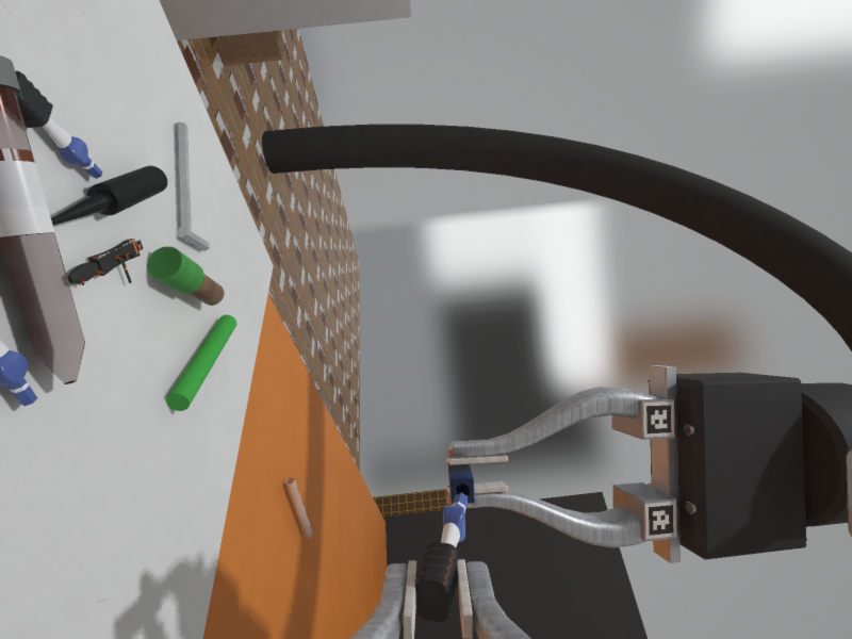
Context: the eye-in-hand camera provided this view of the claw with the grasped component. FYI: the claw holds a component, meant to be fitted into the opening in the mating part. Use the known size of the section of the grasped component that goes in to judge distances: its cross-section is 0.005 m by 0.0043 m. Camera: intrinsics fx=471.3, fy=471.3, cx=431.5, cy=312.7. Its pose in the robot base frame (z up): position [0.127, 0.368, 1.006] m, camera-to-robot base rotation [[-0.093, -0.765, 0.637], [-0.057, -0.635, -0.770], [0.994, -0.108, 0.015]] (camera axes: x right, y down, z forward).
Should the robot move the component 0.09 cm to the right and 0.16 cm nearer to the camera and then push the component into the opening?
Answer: No. That move goes the wrong way. Swing the component's tail end 14.7° to the right and 9.1° nearer to the camera, pivoting on its tip. Shift the component 0.09 cm to the right and 0.16 cm further from the camera. Then slide it straight in.
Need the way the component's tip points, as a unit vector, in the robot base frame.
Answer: [0.72, -0.65, 0.25]
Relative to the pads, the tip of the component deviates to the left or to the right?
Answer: right
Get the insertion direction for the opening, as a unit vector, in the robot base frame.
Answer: [0.61, -0.79, 0.01]
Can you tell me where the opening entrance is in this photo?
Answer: (462, 491)
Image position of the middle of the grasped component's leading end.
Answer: (461, 498)
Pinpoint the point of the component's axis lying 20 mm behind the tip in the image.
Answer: (451, 533)
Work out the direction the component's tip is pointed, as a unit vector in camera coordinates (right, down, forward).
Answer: [0.22, -0.17, 0.96]
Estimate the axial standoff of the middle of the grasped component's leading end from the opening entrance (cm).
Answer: 1.21
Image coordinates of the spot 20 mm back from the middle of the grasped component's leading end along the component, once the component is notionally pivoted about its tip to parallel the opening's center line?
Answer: (465, 522)
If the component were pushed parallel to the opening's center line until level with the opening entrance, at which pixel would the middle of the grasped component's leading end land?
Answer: (459, 487)
